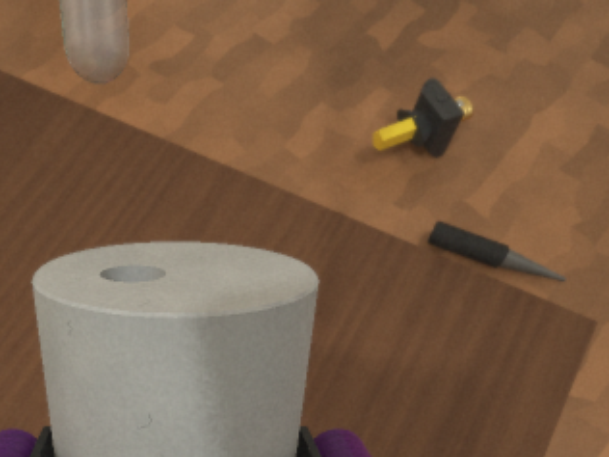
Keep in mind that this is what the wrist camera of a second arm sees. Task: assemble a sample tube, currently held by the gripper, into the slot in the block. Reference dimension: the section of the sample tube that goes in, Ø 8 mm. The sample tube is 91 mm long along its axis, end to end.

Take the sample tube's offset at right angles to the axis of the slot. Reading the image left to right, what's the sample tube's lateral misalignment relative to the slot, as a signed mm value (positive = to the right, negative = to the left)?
-3.2 mm
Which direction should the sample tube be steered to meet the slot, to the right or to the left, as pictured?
It should be steered to the right.
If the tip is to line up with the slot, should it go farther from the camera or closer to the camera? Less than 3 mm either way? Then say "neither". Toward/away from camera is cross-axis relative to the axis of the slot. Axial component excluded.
neither
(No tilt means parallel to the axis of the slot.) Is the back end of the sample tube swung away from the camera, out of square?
Yes
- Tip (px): (100, 83)
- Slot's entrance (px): (133, 273)
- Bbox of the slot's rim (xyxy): [99, 265, 166, 282]
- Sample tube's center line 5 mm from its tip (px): (96, 34)
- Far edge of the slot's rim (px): (132, 265)
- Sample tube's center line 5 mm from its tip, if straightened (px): (97, 33)
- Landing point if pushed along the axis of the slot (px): (111, 274)
